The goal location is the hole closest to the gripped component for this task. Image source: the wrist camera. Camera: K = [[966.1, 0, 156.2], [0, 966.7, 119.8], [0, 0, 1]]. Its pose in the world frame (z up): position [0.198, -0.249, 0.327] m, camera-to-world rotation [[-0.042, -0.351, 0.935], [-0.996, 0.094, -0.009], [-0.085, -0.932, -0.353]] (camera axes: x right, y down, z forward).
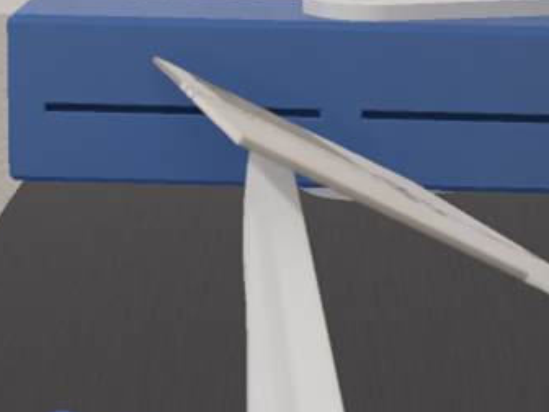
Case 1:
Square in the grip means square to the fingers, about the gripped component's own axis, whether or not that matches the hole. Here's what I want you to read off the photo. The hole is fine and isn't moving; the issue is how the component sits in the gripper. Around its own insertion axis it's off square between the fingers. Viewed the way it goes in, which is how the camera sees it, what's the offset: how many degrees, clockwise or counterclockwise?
25.0 degrees clockwise

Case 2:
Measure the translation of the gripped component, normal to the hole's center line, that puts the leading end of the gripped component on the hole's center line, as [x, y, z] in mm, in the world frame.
[0.7, 18.3, 0.5]

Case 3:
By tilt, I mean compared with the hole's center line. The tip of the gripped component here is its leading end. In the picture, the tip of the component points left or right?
left

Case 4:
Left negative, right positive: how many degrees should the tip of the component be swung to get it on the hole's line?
5.7°

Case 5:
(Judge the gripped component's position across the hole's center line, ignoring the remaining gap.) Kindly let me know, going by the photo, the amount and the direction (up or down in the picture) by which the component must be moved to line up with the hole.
Down, 1.0 mm

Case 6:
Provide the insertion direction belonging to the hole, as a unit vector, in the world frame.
[0.99, -0.03, -0.13]

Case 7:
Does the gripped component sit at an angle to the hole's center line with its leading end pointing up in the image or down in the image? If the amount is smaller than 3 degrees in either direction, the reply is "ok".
down

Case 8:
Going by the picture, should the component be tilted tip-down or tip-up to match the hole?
tip-up

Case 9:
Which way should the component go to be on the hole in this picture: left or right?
left

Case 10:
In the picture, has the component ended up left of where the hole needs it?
No

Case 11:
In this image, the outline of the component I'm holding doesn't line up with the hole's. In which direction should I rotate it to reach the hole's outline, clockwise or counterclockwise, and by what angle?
Counterclockwise, 25.1°.

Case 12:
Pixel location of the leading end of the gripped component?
(284, 122)

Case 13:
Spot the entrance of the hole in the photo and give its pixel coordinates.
(183, 111)

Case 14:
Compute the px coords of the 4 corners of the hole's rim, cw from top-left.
(49, 103), (317, 110), (317, 118), (49, 111)

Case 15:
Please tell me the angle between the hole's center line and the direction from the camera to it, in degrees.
13.1 degrees

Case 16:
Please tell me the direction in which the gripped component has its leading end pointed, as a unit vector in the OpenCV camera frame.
[-0.10, -0.15, 0.98]

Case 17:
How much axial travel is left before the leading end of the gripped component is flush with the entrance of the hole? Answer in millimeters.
Hard to tell from nearly end-on: about 7 to 27 mm. A side view would help.

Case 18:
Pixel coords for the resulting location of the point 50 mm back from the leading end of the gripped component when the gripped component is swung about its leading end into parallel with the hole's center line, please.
(331, 210)

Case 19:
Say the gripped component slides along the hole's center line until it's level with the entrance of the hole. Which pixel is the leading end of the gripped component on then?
(276, 106)
